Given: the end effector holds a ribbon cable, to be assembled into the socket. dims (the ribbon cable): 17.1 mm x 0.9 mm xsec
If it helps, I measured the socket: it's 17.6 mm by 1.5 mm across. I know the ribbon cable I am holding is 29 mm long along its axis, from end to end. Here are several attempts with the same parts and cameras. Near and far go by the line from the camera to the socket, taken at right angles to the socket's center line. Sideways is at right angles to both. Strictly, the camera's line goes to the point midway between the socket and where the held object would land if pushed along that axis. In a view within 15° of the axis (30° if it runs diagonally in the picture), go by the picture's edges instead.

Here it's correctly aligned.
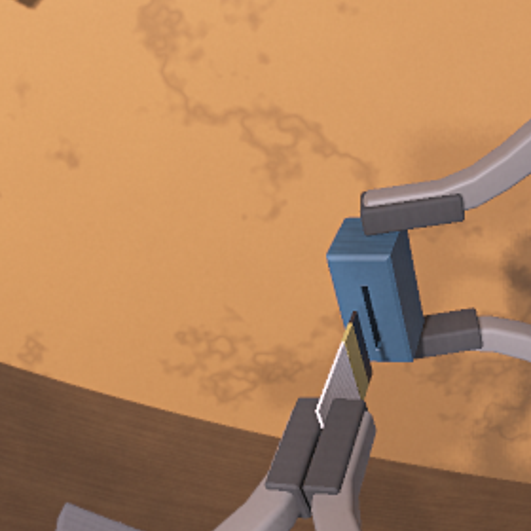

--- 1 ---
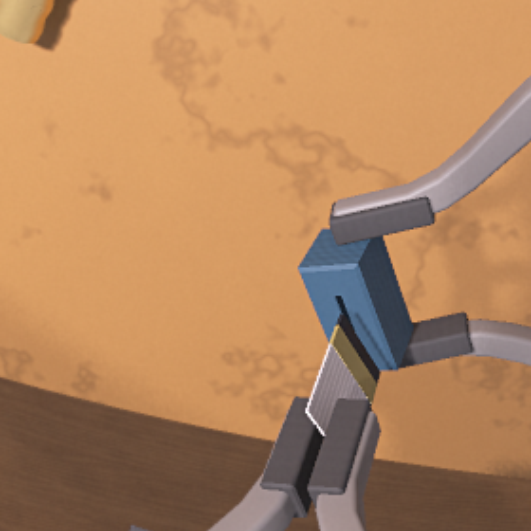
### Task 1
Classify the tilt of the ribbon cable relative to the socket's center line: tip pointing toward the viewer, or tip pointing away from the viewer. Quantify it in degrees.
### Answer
4 deg away

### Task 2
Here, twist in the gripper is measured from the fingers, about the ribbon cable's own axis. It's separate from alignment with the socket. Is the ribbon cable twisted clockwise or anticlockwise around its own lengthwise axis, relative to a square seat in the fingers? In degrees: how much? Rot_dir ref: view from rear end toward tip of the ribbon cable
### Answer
17 deg anticlockwise

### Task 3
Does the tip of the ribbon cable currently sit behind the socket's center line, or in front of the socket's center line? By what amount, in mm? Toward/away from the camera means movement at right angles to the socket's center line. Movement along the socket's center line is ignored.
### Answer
2.2 mm in front

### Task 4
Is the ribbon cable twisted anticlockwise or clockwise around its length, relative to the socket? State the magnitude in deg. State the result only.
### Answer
10 deg anticlockwise

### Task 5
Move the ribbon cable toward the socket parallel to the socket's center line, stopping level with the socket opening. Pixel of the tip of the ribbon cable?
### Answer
(367, 328)

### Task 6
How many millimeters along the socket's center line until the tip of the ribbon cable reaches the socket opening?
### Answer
5.0 mm

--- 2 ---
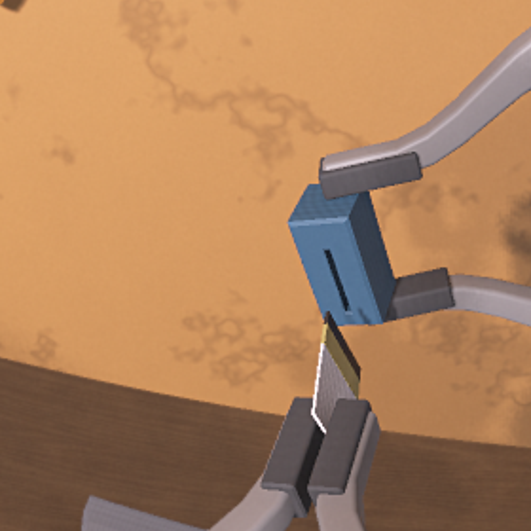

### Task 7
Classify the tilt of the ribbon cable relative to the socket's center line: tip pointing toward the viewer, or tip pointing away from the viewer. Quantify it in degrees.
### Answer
5 deg away

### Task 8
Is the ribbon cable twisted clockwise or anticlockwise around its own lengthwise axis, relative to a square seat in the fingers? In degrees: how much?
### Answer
11 deg anticlockwise

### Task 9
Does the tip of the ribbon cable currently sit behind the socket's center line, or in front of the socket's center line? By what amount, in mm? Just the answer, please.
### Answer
3.2 mm behind

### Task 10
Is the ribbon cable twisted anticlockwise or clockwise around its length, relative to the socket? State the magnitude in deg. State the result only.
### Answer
7 deg anticlockwise

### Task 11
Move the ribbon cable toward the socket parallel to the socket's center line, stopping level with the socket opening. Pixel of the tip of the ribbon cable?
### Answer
(357, 302)

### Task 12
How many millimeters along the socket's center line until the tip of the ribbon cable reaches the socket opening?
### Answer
13.0 mm

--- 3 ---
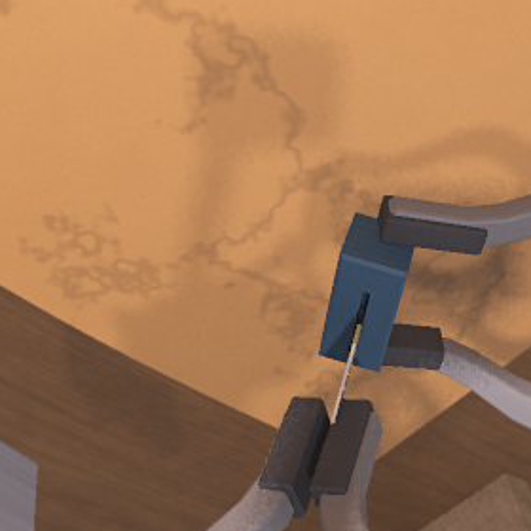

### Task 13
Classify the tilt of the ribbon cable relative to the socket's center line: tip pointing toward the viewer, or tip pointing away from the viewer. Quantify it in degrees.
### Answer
0 deg

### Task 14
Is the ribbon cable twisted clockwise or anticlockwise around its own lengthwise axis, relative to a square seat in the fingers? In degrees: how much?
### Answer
23 deg clockwise

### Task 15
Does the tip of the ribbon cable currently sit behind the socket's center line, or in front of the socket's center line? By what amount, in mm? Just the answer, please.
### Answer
3.0 mm behind

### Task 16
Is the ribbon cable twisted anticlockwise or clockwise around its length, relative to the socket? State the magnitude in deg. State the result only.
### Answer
1 deg clockwise

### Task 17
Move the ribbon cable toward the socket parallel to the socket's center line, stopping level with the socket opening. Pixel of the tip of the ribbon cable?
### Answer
(357, 334)

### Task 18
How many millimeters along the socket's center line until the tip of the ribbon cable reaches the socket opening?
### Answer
2.1 mm

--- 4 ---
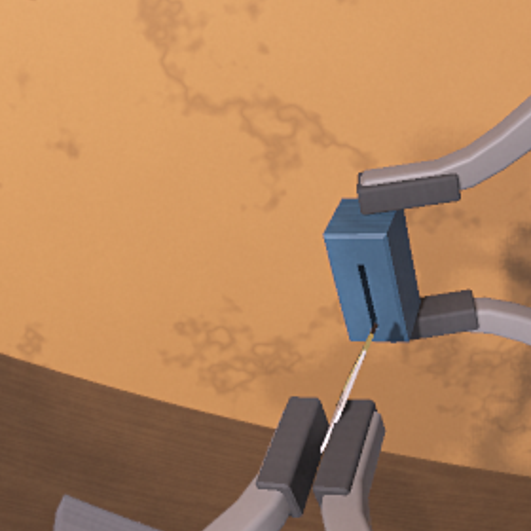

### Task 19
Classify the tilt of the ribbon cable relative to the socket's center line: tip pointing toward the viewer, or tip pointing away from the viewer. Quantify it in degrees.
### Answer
6 deg away

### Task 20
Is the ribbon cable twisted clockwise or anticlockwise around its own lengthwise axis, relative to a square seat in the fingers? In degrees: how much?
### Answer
31 deg clockwise

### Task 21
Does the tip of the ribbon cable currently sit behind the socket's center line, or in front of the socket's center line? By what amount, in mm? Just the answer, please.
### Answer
5.0 mm behind

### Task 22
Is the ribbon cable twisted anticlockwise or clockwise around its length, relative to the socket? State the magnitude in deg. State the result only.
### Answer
32 deg clockwise

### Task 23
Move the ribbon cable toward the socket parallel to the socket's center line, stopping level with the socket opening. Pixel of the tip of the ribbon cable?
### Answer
(374, 318)

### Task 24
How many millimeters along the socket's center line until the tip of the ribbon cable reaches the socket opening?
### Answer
11.5 mm

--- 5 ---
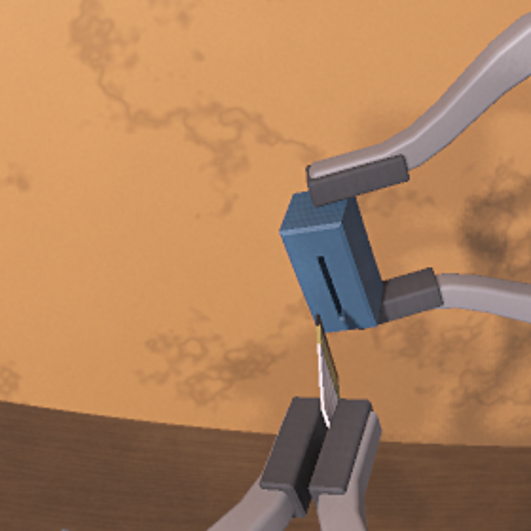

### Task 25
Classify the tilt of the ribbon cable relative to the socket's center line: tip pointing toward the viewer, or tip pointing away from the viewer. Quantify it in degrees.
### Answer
7 deg away

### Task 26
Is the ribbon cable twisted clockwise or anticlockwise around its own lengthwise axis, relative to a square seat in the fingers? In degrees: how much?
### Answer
0 deg

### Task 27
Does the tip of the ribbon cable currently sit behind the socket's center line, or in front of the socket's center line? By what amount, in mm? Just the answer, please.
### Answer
4.4 mm behind

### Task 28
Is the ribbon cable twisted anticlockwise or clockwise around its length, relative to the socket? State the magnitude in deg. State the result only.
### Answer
4 deg clockwise

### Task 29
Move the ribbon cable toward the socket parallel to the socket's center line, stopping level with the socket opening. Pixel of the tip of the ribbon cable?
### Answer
(335, 305)

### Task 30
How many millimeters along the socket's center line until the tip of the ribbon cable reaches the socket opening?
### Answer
13.4 mm

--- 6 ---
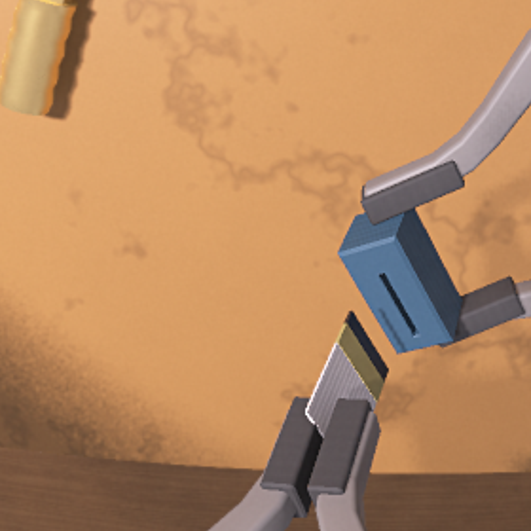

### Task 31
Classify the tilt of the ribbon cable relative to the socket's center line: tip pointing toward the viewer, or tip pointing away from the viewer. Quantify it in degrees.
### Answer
2 deg toward

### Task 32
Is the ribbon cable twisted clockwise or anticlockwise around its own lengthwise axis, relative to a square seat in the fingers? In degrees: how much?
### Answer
16 deg anticlockwise

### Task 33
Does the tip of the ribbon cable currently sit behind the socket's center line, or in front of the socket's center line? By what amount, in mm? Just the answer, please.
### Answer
3.5 mm behind

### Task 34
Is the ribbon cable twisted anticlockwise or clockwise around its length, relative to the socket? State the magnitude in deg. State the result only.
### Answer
0 deg

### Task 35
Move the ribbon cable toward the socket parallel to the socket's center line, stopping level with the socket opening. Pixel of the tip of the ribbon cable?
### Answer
(379, 311)

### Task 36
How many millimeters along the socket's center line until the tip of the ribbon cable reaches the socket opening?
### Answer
10.1 mm

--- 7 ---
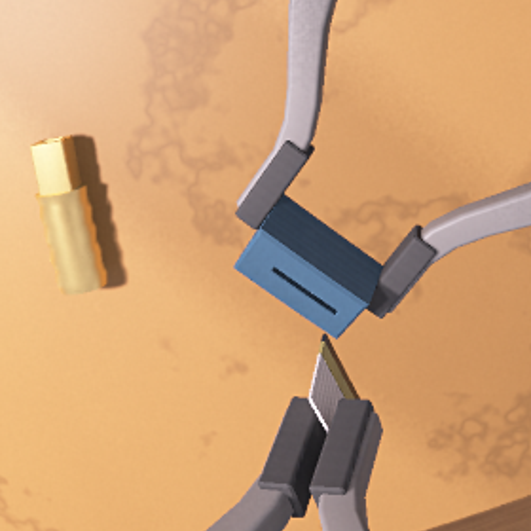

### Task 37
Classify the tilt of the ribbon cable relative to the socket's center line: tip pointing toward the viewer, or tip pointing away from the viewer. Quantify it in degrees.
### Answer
20 deg away

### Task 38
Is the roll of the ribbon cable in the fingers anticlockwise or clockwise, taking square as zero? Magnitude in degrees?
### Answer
18 deg anticlockwise

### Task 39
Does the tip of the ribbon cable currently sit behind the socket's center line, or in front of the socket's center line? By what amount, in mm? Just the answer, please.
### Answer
3.8 mm behind

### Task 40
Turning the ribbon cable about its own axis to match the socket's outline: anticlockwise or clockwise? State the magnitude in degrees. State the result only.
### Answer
30 deg anticlockwise

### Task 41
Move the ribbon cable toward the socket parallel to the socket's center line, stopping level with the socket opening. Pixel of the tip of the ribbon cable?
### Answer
(355, 329)

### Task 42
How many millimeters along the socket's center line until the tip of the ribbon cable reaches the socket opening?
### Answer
13.0 mm
